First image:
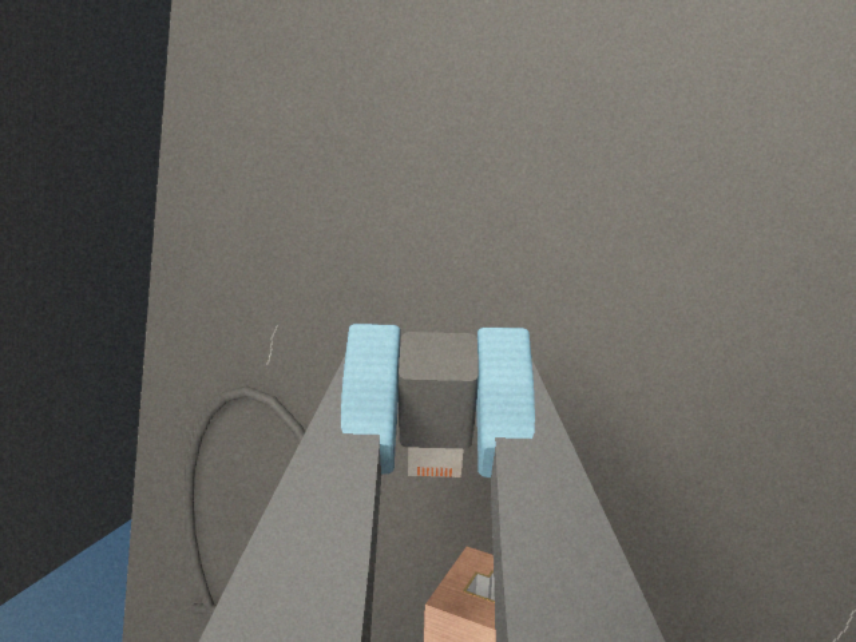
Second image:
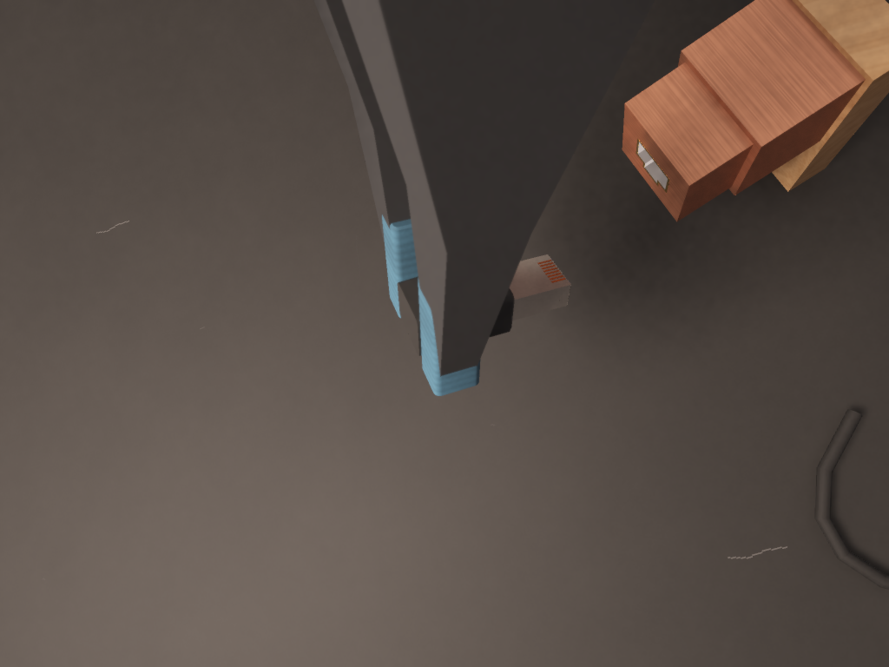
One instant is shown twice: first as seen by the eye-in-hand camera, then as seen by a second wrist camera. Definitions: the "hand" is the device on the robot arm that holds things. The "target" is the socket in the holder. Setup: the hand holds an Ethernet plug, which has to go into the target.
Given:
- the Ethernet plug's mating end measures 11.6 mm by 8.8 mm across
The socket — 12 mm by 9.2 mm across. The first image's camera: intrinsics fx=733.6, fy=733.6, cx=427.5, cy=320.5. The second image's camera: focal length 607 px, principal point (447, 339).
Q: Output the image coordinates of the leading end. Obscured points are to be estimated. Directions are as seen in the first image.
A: (434, 464)
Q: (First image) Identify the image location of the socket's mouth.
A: (494, 590)
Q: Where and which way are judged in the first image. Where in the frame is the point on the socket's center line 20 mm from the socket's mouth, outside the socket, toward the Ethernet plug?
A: (500, 519)
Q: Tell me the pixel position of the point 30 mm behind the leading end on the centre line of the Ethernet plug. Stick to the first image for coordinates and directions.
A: (437, 380)
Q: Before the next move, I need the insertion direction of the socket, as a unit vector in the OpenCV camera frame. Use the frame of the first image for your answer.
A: [-0.03, 0.94, 0.33]
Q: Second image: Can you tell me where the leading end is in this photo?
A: (558, 279)
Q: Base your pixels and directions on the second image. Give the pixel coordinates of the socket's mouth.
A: (652, 165)
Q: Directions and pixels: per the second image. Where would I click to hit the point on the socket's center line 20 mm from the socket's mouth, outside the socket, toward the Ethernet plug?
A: (583, 211)
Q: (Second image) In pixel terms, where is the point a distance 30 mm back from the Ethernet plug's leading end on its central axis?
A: (439, 310)
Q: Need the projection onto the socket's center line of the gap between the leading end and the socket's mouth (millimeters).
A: 35.2 mm
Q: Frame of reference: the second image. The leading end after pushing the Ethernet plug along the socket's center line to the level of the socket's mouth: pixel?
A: (689, 194)
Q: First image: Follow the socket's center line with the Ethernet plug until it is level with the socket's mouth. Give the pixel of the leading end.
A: (429, 593)
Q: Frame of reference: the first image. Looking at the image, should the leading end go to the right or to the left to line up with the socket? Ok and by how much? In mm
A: right, 15.5 mm
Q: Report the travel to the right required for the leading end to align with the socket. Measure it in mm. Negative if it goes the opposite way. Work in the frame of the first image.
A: 15.5
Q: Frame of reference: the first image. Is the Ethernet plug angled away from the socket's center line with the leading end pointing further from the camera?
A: yes
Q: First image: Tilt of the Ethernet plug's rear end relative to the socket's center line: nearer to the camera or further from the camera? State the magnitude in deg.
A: nearer, 28°
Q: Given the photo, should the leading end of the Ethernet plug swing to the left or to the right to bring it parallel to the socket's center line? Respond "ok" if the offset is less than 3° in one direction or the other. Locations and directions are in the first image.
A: ok
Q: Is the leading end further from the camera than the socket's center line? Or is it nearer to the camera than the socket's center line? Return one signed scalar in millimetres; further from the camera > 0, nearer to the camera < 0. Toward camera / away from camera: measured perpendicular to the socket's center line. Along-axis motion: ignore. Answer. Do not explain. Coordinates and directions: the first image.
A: -3.1
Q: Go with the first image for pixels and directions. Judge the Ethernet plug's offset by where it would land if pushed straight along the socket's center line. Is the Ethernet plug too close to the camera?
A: Yes.
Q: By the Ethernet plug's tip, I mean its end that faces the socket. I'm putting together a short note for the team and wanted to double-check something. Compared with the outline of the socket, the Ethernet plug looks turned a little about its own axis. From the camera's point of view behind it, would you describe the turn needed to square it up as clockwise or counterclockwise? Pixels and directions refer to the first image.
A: Clockwise
